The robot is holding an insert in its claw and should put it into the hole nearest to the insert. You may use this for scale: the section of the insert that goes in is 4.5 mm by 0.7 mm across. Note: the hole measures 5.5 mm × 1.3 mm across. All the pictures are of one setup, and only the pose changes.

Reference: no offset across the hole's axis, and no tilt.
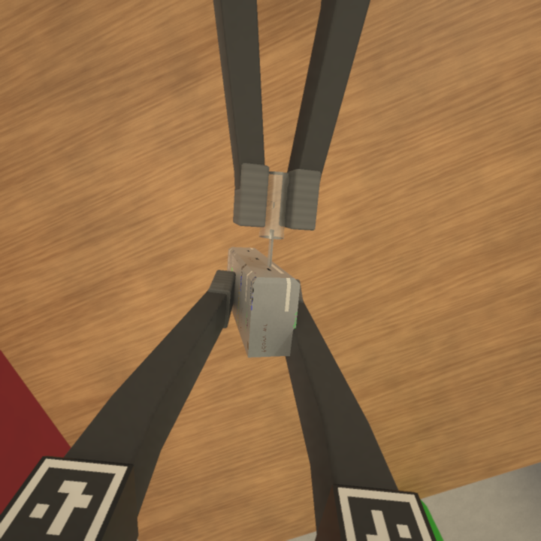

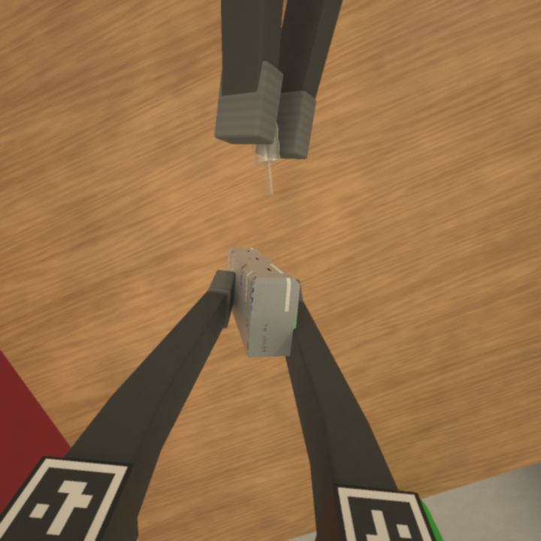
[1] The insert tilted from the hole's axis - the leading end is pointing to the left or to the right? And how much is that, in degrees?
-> Right, 10°
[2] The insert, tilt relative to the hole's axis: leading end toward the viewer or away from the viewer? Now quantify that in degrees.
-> Away, 2°
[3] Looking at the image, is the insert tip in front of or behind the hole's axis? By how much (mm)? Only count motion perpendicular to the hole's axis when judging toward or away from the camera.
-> In front, 2.5 mm
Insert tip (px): [269, 195]
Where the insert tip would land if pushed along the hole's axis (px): [264, 270]
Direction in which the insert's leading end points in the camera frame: [0.09, 0.97, 0.22]

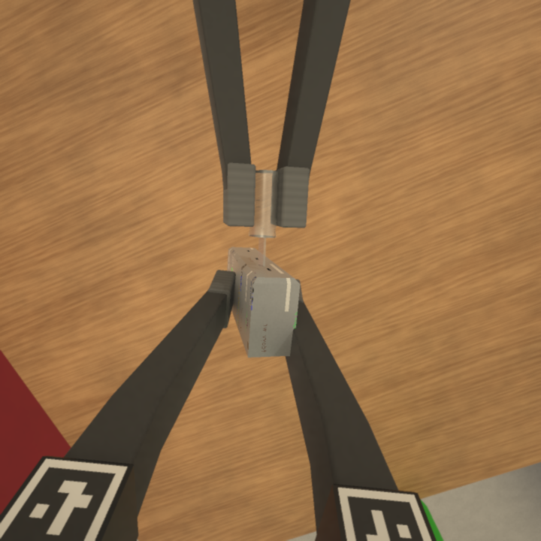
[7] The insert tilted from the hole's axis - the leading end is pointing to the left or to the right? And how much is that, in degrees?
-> Right, 2°
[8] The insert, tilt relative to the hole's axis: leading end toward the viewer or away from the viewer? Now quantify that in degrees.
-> 0°
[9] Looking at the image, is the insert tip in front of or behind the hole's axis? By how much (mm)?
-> In front, 0.7 mm
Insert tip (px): [261, 265]
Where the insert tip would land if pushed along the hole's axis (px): [260, 269]
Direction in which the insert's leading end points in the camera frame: [-0.04, 0.98, 0.19]

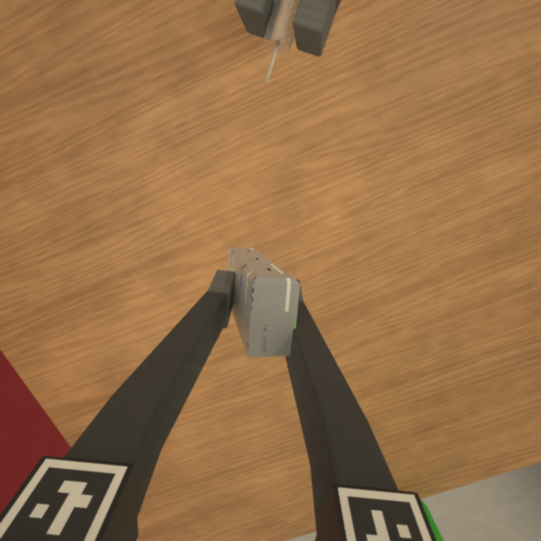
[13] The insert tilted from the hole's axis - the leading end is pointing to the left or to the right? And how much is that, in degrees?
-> Left, 15°
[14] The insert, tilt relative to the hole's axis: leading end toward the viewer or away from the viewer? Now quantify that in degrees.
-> Away, 6°
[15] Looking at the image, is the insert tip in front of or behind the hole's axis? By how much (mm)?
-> In front, 1.8 mm
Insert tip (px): [265, 83]
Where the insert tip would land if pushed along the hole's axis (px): [252, 269]
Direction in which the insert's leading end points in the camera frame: [-0.33, 0.90, 0.28]

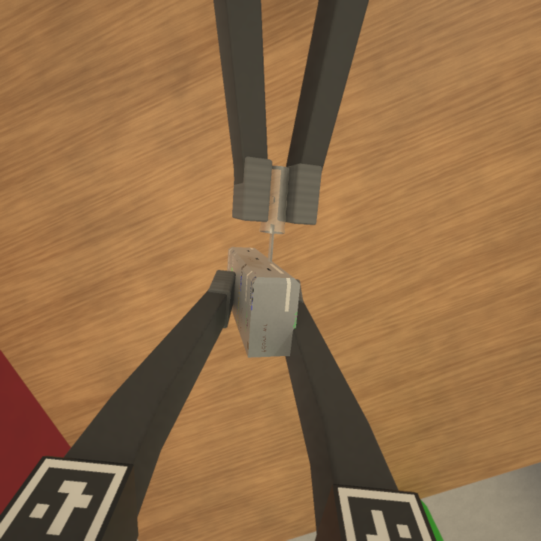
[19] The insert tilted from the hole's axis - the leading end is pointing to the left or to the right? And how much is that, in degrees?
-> 0°
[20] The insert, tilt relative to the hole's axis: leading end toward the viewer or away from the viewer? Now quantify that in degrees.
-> 0°
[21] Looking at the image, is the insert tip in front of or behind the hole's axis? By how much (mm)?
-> Behind, 0.1 mm
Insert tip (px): [269, 261]
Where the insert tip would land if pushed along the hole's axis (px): [269, 269]
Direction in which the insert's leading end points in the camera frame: [-0.07, 0.98, 0.19]

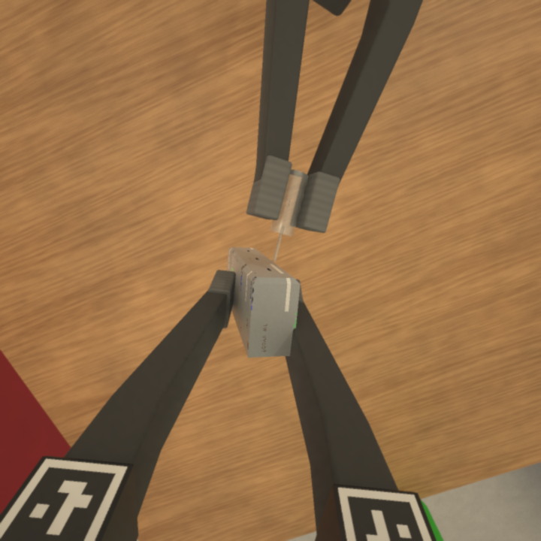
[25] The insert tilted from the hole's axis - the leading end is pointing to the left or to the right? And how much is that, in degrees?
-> Left, 10°
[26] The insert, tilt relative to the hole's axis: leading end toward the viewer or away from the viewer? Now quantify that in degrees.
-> Toward, 5°
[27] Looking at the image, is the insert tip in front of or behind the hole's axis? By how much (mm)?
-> Behind, 2.5 mm
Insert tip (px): [274, 261]
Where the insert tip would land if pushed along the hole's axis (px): [273, 268]
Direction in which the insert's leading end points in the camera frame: [-0.25, 0.96, 0.11]

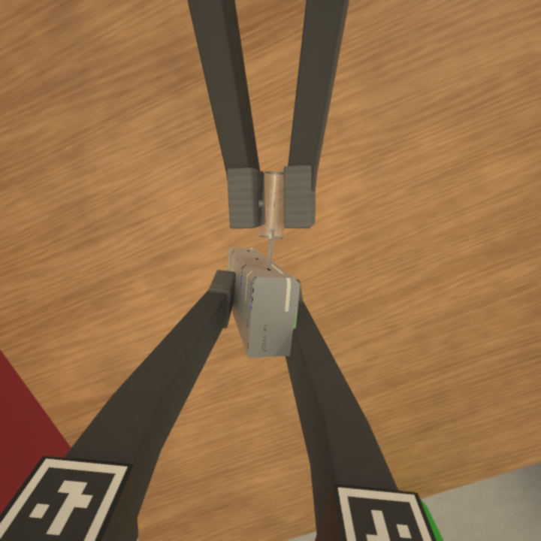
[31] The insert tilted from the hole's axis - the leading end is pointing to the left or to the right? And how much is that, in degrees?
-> 0°
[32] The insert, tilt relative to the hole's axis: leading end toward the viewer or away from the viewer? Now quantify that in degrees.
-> 0°
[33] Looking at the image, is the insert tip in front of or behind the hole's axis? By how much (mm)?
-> Behind, 0.1 mm
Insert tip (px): [269, 266]
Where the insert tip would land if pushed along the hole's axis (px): [268, 269]
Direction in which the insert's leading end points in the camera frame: [-0.08, 0.98, 0.19]

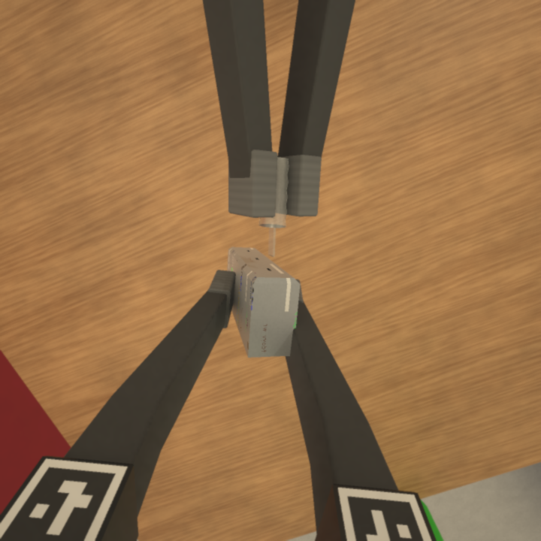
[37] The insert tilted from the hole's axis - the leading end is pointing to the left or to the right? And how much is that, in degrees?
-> Right, 2°
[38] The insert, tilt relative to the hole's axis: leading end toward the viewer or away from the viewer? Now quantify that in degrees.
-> Away, 4°
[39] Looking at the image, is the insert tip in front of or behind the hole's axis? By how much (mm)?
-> In front, 1.8 mm
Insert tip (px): [271, 255]
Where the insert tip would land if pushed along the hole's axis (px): [270, 270]
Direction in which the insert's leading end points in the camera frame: [-0.03, 0.97, 0.25]
